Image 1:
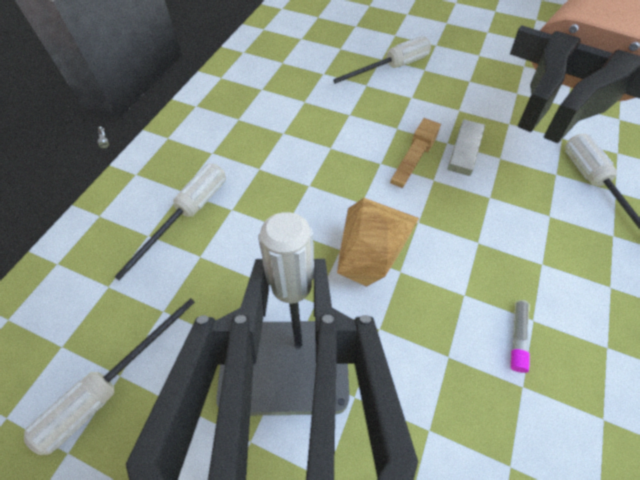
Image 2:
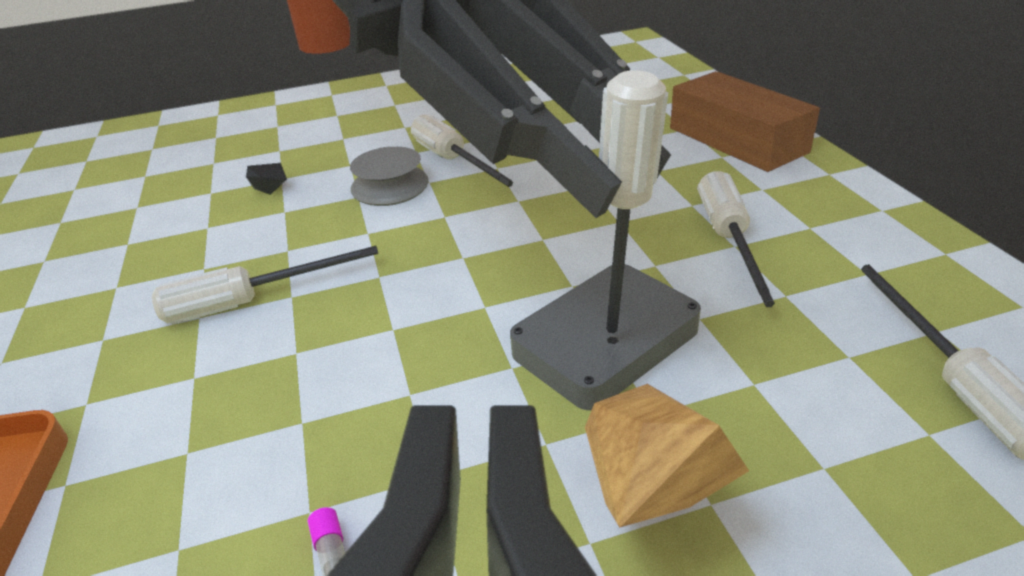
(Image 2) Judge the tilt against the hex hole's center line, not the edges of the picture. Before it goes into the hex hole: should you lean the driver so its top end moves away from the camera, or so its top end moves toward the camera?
away
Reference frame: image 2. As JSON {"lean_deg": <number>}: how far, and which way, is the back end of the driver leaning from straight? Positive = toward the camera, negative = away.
{"lean_deg": 3.0}
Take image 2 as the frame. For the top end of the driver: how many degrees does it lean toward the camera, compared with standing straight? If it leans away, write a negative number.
+3.0°
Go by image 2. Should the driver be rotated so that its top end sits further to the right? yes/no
no
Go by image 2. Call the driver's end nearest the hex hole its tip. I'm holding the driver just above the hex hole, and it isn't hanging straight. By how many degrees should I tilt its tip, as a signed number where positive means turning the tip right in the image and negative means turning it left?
3.2°
